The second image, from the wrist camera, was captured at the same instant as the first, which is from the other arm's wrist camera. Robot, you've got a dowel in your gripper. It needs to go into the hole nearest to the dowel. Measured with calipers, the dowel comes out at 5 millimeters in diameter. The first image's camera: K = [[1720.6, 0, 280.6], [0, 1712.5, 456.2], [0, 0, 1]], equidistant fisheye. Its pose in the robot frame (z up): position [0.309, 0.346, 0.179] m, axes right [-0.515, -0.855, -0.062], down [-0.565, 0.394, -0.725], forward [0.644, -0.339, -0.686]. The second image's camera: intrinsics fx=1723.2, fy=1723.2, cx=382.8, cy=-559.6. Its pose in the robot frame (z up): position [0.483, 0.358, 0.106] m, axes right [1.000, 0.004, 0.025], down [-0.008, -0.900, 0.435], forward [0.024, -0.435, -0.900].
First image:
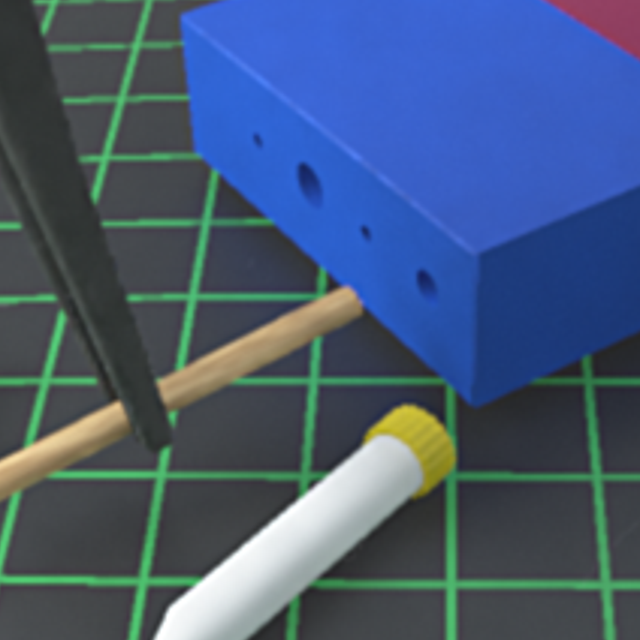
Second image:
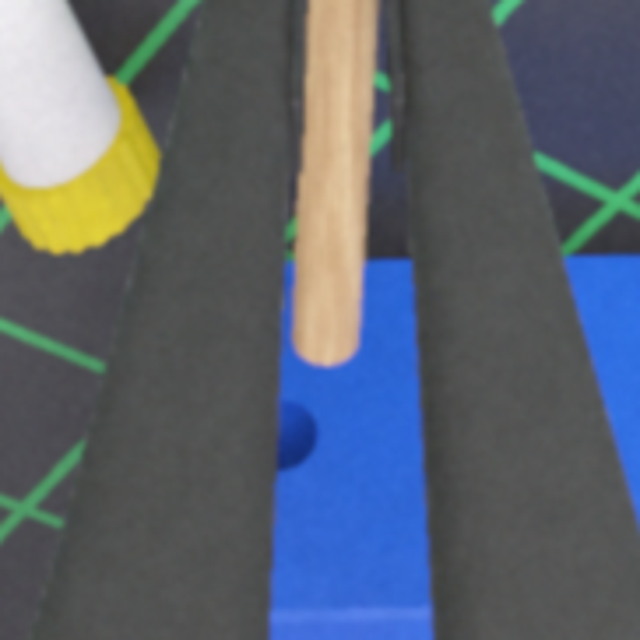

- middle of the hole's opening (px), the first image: (427, 286)
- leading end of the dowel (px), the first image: (354, 300)
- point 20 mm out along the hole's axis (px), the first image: (314, 335)
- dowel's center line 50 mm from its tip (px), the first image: (56, 452)
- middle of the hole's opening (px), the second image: (280, 434)
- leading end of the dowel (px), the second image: (325, 341)
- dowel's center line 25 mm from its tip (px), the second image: (339, 62)
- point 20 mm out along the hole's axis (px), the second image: (274, 255)
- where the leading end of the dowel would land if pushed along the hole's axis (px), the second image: (327, 433)
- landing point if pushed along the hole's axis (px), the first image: (413, 275)
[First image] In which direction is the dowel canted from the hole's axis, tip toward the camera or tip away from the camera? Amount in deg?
toward, 7 deg
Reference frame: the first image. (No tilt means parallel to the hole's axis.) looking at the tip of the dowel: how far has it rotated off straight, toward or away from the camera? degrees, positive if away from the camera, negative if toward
-7°
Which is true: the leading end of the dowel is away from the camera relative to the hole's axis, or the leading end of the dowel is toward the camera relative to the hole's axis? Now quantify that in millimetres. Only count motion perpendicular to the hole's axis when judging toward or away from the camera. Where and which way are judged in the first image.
away, 3 mm
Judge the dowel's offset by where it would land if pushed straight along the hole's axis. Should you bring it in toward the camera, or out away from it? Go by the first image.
In toward the camera
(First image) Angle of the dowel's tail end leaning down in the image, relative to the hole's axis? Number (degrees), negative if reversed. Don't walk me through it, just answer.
+4
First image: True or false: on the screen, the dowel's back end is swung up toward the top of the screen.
False
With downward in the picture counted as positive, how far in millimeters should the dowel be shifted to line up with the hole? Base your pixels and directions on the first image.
+2 mm
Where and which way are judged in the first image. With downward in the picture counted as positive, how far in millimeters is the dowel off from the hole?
-2 mm
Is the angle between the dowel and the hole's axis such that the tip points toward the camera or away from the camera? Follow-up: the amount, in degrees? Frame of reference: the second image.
toward, 7 deg
